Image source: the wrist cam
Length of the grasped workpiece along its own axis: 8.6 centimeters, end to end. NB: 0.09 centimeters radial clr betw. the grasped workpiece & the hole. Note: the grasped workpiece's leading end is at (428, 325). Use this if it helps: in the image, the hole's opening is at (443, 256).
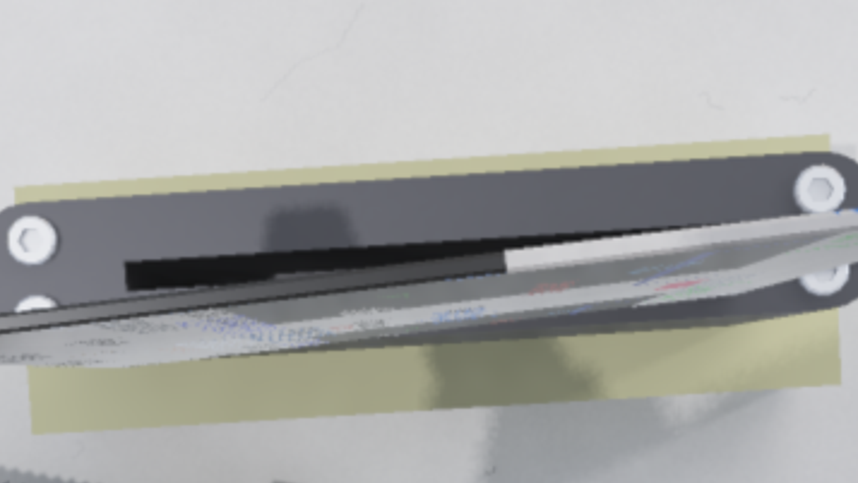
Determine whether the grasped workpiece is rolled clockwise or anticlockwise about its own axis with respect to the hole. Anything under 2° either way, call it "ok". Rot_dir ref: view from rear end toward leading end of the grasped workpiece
Anticlockwise

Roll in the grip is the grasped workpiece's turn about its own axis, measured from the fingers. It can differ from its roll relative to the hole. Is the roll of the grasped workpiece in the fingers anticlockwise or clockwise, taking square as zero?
Anticlockwise
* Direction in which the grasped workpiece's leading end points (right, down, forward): [0.02, -0.06, 1.00]
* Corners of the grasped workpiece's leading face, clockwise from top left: (137, 355), (720, 285), (721, 295), (138, 366)
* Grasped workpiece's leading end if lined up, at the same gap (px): (443, 256)
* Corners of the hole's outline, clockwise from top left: (123, 261), (763, 220), (764, 251), (126, 292)

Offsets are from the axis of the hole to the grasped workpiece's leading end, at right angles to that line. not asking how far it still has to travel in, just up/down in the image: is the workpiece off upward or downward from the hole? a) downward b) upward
a
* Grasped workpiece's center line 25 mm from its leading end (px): (427, 317)
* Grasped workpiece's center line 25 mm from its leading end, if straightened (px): (427, 317)
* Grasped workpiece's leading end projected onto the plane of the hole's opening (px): (428, 325)
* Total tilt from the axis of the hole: 0°
